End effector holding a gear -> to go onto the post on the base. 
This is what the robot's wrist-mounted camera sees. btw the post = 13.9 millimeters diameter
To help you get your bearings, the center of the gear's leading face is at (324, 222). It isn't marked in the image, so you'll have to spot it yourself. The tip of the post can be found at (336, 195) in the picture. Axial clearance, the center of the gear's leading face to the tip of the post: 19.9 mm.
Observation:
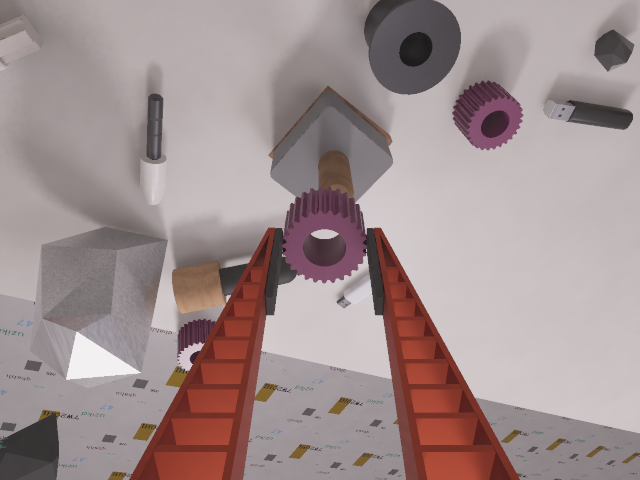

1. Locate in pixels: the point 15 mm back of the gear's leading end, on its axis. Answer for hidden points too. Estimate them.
(324, 242)

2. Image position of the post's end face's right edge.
(349, 194)

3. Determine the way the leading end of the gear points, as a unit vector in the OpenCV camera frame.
[0.00, -0.50, 0.87]

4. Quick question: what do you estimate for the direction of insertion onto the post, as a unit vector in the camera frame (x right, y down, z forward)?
[-0.02, -0.50, 0.87]

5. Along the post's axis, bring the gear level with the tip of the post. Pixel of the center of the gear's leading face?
(323, 198)

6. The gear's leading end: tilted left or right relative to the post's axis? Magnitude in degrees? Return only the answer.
Right, 1 deg
